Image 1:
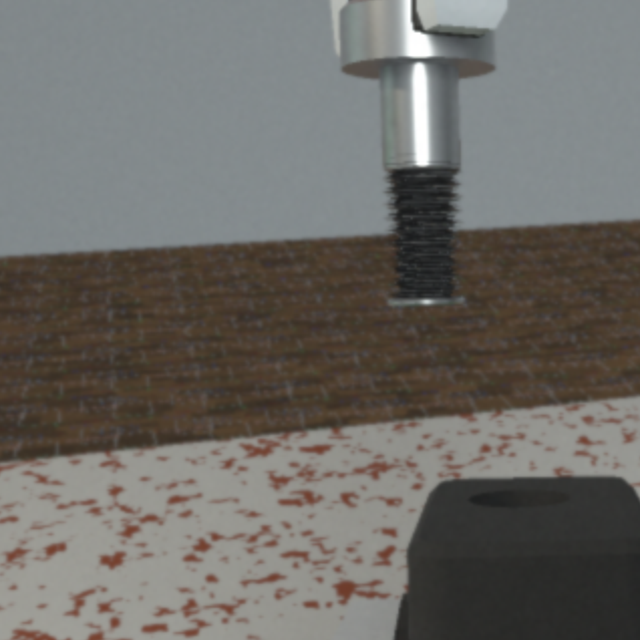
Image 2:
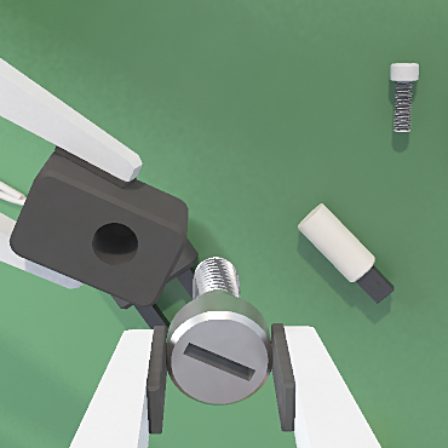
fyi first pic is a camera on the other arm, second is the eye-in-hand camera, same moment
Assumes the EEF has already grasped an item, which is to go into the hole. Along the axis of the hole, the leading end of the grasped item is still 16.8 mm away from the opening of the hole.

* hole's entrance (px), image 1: (519, 498)
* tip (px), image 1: (426, 304)
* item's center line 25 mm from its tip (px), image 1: (418, 49)
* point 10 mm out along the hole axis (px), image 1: (517, 384)
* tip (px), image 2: (215, 276)
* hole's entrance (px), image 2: (115, 244)
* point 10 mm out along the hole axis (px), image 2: (109, 264)
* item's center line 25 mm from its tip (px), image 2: (218, 346)
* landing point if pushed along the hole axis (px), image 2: (214, 241)
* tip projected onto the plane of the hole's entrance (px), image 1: (430, 470)

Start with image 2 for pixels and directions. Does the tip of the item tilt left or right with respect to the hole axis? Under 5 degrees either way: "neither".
neither

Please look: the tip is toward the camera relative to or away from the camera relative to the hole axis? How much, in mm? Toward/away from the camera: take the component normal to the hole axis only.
toward, 3.2 mm

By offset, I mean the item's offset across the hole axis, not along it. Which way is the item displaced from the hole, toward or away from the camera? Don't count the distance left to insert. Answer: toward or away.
toward

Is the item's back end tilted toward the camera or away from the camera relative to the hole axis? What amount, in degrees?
0 degrees

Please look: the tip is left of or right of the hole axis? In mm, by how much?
right, 19.3 mm

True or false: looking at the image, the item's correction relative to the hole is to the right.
False
